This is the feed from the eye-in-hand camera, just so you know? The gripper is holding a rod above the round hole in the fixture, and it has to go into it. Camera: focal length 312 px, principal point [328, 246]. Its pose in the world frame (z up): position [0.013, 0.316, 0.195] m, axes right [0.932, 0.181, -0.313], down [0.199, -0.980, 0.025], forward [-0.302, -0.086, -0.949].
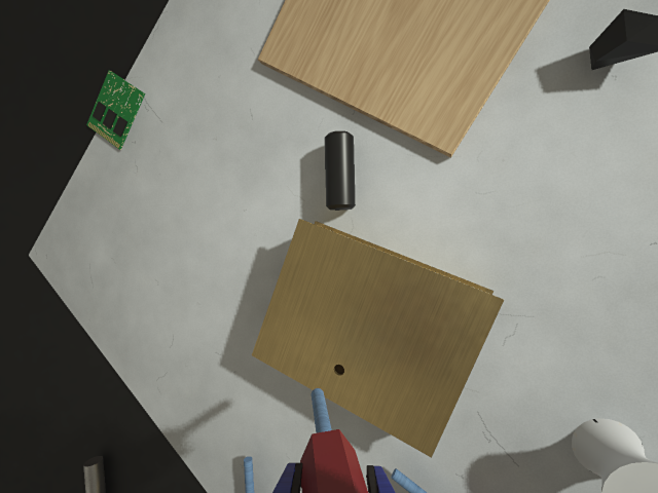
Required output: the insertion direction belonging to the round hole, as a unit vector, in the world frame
[0.00, 0.00, -1.00]

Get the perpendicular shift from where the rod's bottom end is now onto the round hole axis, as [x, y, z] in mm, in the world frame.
[1.9, 0.3, 0.0]

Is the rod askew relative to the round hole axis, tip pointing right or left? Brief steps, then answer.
Tip at [317, 394]
50 mm back along its center line: [330, 470]
If it were straight, that would be at [263, 468]
The difference has a component of 63.4 px right
At about 2.98 px/mm, that's 63.4 / 2.98 = 21.3 mm
Its rear end leans asin(21.3 / 50) = 25° that way, so its tip points left
Final answer: Left
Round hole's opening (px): [339, 369]
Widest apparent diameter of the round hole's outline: 12 px
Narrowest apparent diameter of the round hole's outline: 10 px
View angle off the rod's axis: 26°
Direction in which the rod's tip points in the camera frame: [-0.12, 0.00, 0.99]
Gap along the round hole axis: 30.0 mm
